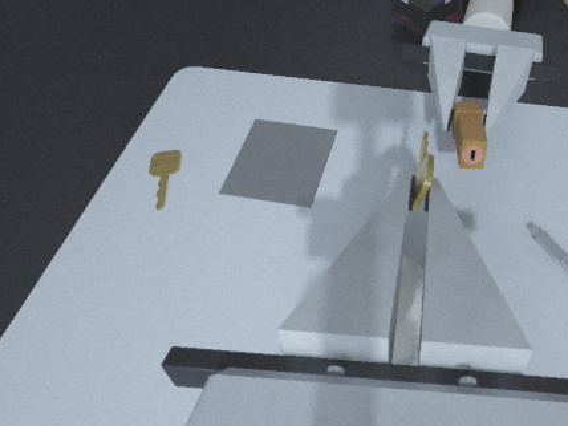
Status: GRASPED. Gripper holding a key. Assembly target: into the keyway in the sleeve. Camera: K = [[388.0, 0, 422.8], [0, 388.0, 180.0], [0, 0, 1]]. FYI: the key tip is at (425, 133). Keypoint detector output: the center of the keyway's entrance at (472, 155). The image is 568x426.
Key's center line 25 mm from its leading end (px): (423, 159)
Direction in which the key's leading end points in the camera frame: [0.05, -0.62, 0.79]
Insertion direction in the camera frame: [-0.01, -0.63, 0.78]
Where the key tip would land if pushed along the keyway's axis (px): (425, 126)
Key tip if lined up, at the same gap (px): (474, 161)
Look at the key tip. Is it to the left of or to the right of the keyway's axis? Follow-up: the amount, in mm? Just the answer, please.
25.2 mm left
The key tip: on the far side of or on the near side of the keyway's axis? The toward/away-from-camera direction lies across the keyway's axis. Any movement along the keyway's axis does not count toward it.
Near side
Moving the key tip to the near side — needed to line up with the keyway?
No
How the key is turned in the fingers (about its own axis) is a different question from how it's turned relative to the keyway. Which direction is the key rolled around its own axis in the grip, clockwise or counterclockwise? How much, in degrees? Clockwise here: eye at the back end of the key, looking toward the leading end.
Hard to tell from this view: probably between 42° clockwise and 9° clockwise. A closer look or another angle would help.
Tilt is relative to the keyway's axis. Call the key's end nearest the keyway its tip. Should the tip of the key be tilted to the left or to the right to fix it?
The tip should be tilted to the left.
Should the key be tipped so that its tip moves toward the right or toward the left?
Its tip should move toward the left.
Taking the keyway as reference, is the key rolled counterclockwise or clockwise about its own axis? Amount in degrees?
Unclear from this view: somewhere between 32° clockwise and 1° counterclockwise. I'd look again from closer, or from another side.
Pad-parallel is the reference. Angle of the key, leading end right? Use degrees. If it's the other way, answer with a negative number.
0
